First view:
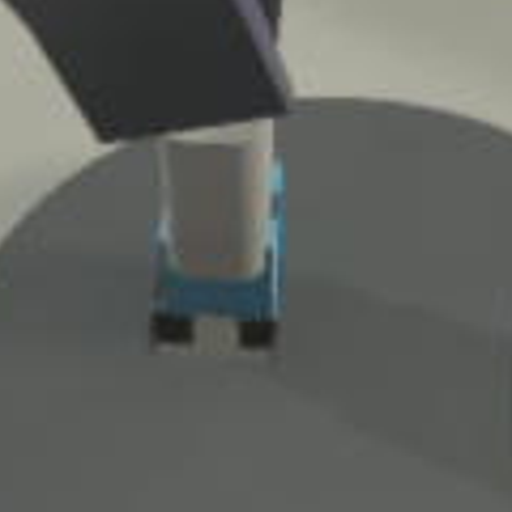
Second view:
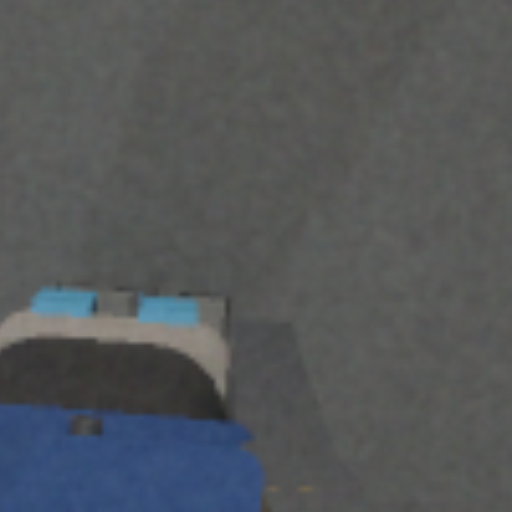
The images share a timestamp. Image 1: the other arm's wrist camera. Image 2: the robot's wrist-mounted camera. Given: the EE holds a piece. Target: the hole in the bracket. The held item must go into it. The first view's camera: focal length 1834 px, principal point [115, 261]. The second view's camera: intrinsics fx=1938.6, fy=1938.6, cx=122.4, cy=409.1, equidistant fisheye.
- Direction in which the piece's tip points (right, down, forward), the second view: [0.02, -0.14, 0.99]
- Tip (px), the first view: [224, 276]
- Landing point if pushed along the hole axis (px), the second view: [114, 363]
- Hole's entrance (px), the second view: [136, 376]

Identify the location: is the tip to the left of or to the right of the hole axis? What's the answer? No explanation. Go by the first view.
Right

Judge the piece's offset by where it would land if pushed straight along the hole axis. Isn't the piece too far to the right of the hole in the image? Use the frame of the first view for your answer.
Yes
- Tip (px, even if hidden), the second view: [113, 368]
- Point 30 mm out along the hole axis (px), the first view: [207, 153]
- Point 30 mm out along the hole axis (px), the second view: [130, 422]

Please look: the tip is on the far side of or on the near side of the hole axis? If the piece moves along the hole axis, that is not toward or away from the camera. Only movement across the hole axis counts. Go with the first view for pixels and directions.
Far side

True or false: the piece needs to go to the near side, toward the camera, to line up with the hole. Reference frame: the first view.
True
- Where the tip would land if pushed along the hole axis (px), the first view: [224, 296]
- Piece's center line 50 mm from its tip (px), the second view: [92, 455]
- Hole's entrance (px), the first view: [215, 308]
